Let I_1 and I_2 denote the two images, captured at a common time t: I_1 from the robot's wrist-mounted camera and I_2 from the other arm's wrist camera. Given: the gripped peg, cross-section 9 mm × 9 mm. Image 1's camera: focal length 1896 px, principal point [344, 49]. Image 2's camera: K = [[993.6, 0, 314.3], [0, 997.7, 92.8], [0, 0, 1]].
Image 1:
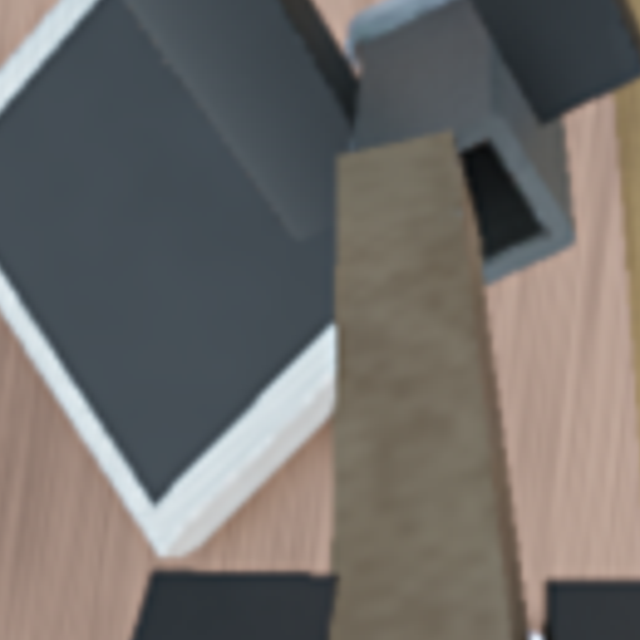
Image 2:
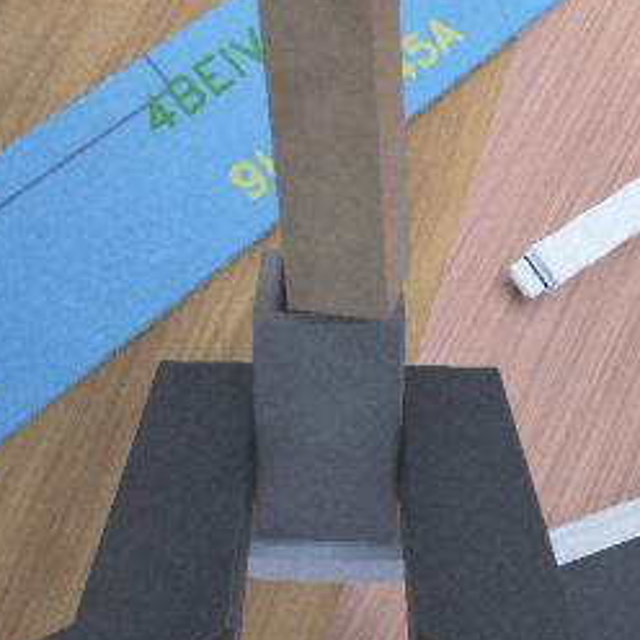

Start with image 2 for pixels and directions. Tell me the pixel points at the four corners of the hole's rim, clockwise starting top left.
[281, 259], [378, 260], [382, 312], [275, 310]
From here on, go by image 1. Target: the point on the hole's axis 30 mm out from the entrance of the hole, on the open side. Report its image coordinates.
[465, 461]
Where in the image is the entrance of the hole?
[463, 214]
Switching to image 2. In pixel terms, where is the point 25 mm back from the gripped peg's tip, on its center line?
[332, 16]
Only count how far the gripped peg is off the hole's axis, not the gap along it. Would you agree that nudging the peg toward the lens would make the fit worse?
Yes
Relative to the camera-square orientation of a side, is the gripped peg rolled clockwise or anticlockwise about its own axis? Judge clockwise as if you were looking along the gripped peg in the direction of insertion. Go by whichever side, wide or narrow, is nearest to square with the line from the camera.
Clockwise
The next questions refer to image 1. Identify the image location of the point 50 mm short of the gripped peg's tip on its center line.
[433, 623]
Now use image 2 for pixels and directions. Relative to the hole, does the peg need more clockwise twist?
No.
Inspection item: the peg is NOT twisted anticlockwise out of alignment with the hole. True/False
True
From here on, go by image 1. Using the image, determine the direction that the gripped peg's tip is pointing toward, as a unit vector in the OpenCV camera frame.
[0.00, -0.38, 0.92]
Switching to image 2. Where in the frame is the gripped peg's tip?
[351, 286]
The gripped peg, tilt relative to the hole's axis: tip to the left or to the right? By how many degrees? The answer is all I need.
Right, 5°
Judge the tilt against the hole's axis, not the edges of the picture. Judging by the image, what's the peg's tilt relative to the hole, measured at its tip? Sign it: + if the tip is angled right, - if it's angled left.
5°
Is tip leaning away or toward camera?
away
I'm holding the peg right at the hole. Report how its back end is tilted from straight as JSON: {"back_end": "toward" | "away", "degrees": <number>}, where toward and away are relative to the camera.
{"back_end": "toward", "degrees": 3}
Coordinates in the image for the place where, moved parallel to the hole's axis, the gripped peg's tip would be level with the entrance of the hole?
[351, 313]
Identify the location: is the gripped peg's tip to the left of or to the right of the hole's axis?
Right
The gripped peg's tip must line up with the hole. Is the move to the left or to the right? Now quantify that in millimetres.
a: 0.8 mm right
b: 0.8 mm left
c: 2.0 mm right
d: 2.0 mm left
d
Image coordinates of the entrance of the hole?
[329, 284]
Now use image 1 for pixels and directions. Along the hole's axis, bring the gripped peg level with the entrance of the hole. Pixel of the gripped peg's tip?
[409, 175]
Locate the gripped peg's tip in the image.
[408, 194]
